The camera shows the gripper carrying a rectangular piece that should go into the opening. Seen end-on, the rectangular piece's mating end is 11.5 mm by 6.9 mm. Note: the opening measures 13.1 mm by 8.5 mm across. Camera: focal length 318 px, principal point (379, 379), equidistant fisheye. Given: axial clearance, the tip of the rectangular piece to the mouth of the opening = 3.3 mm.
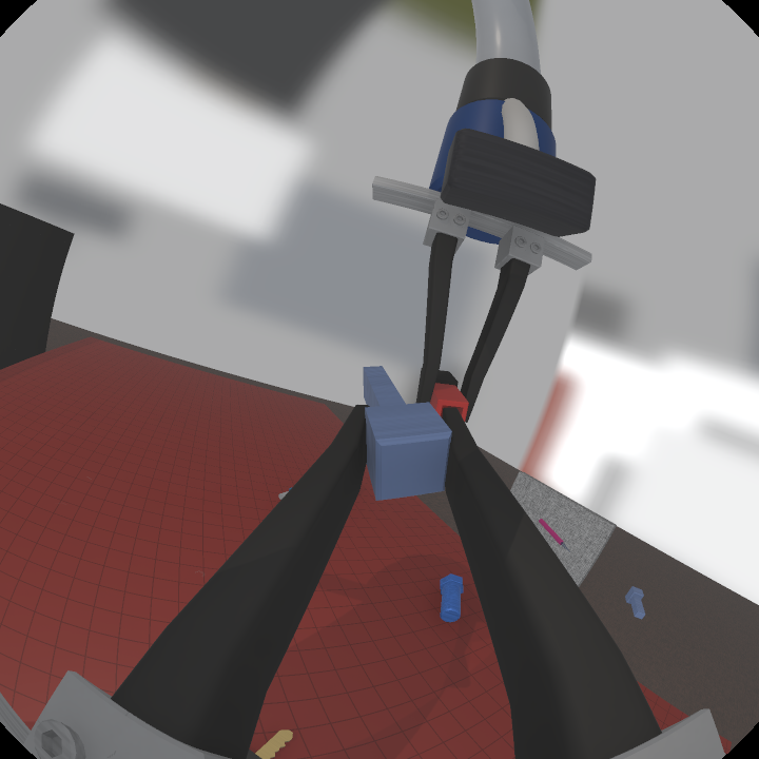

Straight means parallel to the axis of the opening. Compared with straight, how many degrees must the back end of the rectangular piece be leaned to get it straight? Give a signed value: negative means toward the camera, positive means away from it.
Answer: -8.9°

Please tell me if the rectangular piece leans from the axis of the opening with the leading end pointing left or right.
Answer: left

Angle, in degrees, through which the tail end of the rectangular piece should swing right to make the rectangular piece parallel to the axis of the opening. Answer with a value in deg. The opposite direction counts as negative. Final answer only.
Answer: -9.7

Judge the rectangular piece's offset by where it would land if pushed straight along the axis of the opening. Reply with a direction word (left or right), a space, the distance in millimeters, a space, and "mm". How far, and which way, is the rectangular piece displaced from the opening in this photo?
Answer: left 25 mm

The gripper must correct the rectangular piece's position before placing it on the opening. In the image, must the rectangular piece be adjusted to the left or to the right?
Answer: To the right

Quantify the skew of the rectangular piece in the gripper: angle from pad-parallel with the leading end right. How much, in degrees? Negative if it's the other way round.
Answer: -15.5

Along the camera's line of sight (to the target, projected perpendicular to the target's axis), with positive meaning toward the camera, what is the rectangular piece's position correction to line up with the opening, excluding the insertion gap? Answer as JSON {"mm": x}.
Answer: {"mm": -24}

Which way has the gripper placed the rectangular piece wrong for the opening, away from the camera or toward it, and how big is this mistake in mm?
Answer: Toward the camera, 24 mm.

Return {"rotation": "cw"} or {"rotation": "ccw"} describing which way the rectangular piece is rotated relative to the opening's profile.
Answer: {"rotation": "ccw"}

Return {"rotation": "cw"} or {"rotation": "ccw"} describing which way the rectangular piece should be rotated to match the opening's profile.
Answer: {"rotation": "cw"}
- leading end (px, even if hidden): (372, 381)
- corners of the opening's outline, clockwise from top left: (442, 405), (463, 407), (456, 437), (436, 436)
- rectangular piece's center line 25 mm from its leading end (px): (386, 410)
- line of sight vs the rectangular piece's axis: 22.2 degrees
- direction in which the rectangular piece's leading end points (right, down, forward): [-0.18, -0.34, 0.92]
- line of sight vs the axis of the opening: 24.4 degrees
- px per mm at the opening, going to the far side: 2.3
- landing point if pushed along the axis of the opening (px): (372, 378)
